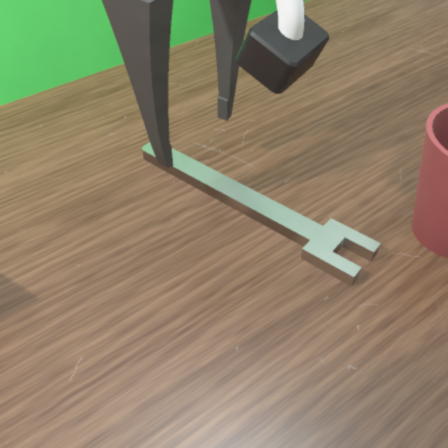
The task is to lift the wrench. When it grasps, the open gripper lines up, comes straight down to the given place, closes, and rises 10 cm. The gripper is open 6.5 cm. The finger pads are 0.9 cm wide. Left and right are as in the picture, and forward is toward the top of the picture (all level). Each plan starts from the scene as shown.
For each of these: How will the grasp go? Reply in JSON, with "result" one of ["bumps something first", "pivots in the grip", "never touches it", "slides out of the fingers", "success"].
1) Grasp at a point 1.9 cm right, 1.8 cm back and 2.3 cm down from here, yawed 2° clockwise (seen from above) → {"result": "never touches it"}
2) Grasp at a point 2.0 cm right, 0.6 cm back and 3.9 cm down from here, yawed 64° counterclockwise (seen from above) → {"result": "bumps something first"}
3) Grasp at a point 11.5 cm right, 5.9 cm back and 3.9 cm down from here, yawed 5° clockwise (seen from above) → {"result": "bumps something first"}
